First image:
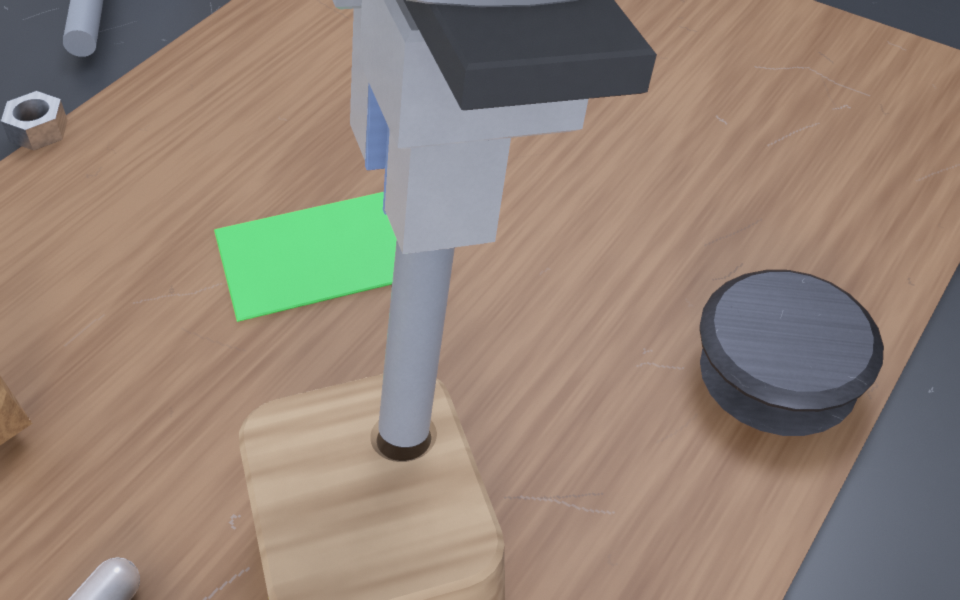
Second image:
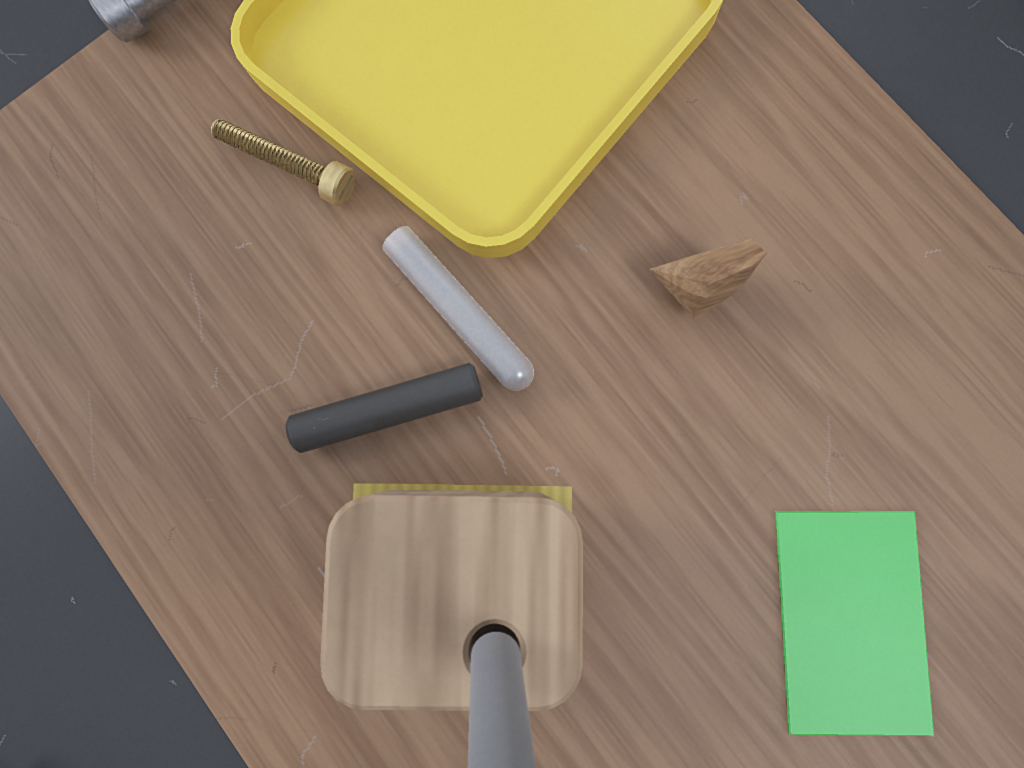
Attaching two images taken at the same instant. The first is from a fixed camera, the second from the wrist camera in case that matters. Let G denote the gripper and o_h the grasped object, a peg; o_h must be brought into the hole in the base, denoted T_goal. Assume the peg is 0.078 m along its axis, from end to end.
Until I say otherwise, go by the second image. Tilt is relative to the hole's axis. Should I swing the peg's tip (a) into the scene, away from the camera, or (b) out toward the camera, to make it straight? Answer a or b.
a
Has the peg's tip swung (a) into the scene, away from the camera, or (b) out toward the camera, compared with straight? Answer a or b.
b
